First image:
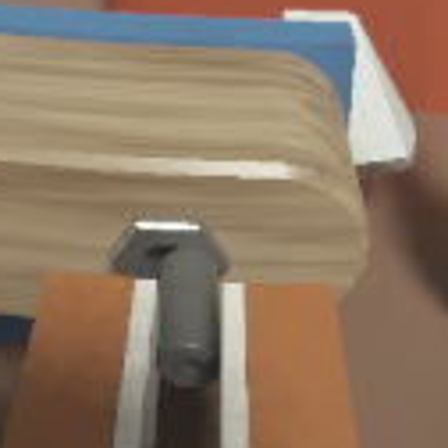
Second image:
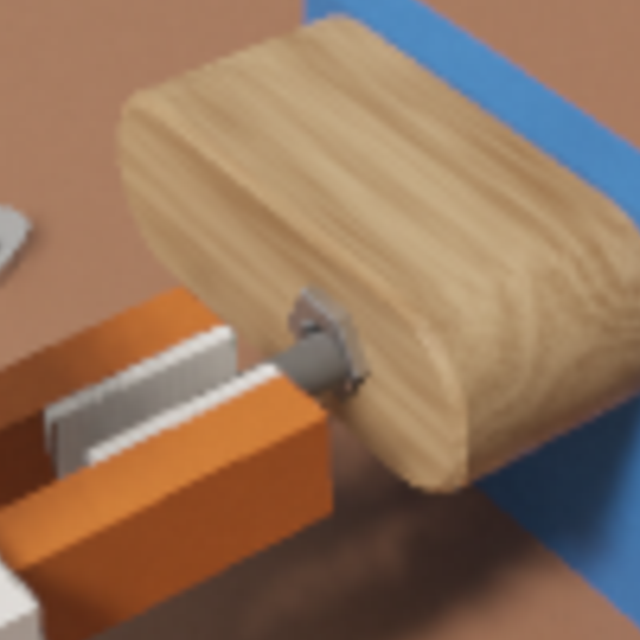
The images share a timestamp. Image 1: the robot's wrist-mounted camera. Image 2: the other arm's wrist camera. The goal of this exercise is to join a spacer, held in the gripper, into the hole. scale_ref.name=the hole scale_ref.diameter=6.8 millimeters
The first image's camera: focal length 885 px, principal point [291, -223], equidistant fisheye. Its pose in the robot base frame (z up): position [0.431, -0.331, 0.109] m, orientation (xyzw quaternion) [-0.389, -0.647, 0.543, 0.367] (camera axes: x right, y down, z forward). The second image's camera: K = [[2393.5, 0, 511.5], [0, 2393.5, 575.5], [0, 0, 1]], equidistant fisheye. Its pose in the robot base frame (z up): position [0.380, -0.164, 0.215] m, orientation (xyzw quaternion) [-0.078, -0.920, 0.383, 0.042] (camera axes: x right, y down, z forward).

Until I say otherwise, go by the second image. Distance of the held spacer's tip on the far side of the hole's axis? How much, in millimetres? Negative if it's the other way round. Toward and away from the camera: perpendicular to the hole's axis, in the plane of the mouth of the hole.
-1.6
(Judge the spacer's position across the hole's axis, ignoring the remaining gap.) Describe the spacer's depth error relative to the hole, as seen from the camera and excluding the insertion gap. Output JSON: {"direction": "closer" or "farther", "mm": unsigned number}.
{"direction": "closer", "mm": 1.6}
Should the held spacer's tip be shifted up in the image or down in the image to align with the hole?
Up
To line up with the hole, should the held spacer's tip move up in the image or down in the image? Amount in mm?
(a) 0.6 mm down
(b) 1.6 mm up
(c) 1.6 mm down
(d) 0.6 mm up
b
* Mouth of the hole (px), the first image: [168, 267]
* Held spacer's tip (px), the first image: [188, 269]
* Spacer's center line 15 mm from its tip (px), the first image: [189, 360]
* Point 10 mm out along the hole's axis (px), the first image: [162, 324]
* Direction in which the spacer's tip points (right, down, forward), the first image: [-0.11, -0.15, 0.98]
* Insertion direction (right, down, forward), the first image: [-0.06, -0.14, 0.99]
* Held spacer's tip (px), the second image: [328, 358]
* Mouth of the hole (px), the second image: [319, 347]
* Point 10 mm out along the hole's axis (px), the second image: [247, 382]
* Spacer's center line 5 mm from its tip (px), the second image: [294, 377]
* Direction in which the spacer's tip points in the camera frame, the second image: [0.75, -0.46, 0.48]
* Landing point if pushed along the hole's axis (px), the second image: [331, 357]
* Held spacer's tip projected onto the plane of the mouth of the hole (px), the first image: [188, 267]
